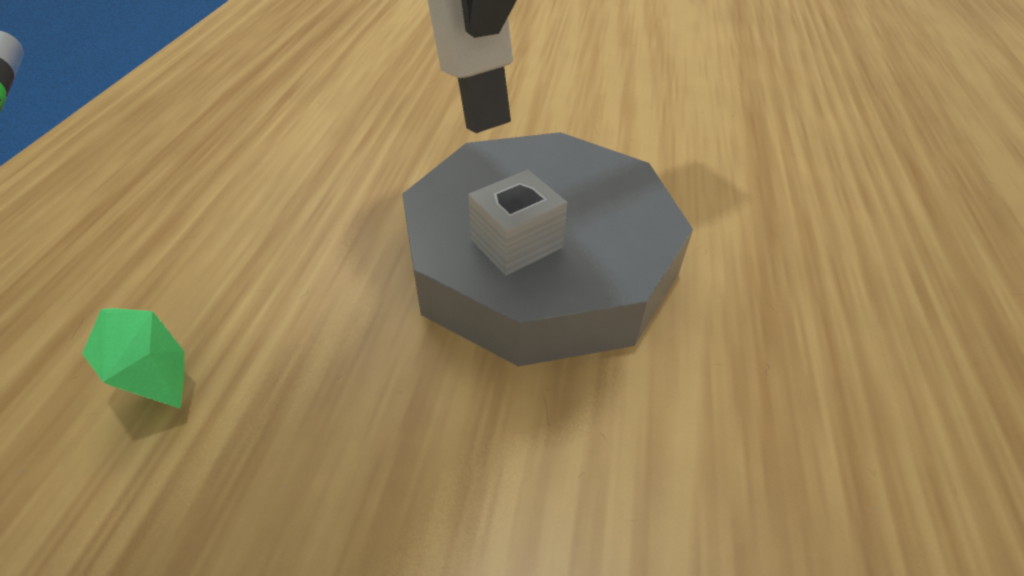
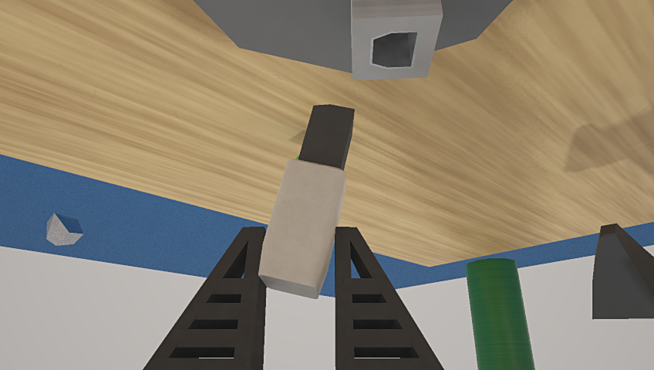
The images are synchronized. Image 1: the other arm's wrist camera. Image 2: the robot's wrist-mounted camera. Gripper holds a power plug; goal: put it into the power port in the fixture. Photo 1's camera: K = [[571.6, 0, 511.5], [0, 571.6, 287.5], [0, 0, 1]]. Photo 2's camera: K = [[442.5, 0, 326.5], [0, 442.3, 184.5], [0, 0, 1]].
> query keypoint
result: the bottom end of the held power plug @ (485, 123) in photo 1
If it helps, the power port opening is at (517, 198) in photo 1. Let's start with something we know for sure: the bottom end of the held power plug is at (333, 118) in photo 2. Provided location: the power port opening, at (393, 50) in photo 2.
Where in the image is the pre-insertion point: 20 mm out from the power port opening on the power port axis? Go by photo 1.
(519, 141)

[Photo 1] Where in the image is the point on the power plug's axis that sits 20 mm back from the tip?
(475, 53)

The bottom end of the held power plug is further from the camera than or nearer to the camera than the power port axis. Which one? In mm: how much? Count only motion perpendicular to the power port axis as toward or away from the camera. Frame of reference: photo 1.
Further, 12 mm

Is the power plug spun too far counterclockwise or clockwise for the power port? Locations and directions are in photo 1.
Clockwise

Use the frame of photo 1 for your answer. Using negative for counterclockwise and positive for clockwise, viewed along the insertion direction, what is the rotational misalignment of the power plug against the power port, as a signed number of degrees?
+3°

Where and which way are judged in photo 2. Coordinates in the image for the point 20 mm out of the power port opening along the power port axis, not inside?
(398, 119)

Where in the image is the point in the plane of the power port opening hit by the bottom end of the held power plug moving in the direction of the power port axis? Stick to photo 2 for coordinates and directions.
(333, 56)

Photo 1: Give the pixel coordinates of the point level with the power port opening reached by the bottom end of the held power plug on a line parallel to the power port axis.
(486, 174)

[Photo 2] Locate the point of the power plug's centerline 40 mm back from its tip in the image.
(290, 283)

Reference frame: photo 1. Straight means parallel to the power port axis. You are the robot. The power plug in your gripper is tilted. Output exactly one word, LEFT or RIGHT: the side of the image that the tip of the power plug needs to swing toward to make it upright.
LEFT

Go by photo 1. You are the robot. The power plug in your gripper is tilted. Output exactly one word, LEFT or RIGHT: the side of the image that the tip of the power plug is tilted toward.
RIGHT

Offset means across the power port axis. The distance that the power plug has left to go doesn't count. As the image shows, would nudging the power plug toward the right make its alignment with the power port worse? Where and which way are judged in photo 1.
No

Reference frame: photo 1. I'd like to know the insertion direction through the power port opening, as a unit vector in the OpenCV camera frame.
[-0.01, 0.68, 0.73]

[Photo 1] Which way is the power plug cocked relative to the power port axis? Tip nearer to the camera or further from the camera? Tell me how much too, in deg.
Nearer, 11 degrees
